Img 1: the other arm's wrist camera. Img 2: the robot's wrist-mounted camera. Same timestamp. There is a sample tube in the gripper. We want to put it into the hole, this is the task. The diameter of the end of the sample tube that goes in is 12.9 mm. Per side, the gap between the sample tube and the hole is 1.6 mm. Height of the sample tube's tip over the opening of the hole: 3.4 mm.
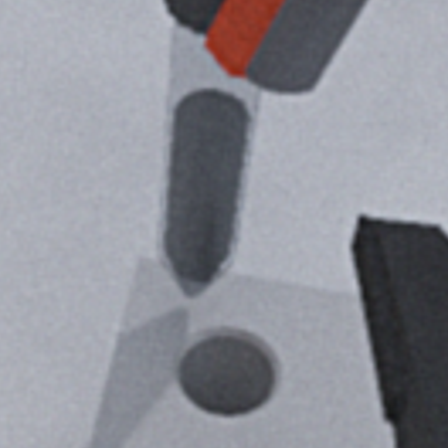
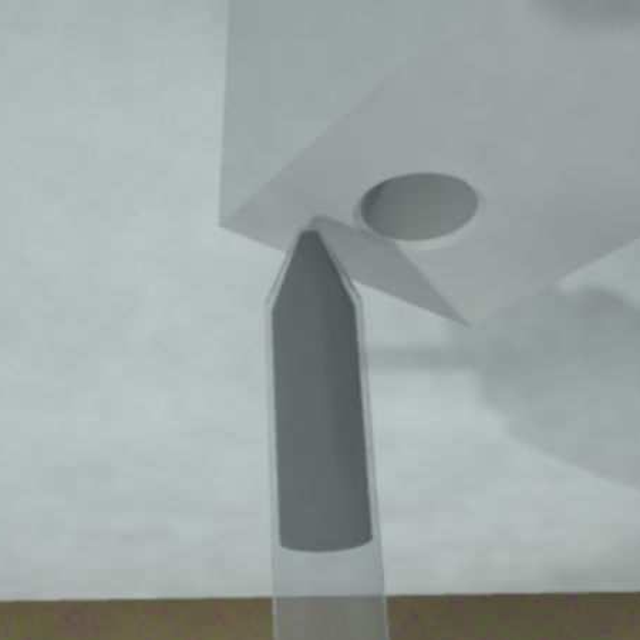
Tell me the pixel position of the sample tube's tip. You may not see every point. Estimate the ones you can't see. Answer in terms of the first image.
(191, 290)

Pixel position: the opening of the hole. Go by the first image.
(226, 371)

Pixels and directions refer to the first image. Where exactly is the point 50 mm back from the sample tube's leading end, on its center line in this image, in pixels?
(215, 82)

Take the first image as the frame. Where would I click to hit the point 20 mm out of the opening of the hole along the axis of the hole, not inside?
(235, 298)

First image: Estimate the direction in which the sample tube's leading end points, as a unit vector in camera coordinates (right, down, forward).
[-0.04, 0.49, 0.87]

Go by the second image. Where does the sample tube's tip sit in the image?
(309, 231)

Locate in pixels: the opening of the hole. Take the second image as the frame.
(419, 214)

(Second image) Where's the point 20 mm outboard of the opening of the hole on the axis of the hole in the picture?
(425, 344)

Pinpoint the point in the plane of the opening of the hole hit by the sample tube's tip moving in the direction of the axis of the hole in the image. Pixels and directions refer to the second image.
(309, 209)

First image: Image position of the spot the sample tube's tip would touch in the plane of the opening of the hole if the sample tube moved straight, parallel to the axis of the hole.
(191, 302)

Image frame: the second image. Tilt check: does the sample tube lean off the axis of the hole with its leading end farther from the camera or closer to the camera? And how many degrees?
0°

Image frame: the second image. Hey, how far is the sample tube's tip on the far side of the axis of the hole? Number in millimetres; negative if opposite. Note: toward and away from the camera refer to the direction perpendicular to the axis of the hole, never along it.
-2

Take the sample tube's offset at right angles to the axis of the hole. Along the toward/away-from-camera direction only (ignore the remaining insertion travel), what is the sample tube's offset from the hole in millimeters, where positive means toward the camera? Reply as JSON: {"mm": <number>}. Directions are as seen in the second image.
{"mm": 2}

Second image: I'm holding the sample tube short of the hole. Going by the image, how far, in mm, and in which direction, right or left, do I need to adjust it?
15 mm, right

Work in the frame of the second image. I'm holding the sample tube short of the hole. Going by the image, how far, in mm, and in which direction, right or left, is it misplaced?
15 mm, left

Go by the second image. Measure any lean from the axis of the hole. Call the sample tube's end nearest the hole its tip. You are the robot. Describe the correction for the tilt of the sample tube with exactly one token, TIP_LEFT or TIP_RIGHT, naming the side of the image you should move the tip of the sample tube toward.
TIP_RIGHT

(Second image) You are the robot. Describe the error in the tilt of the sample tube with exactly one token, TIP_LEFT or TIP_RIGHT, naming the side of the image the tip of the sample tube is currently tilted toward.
TIP_LEFT
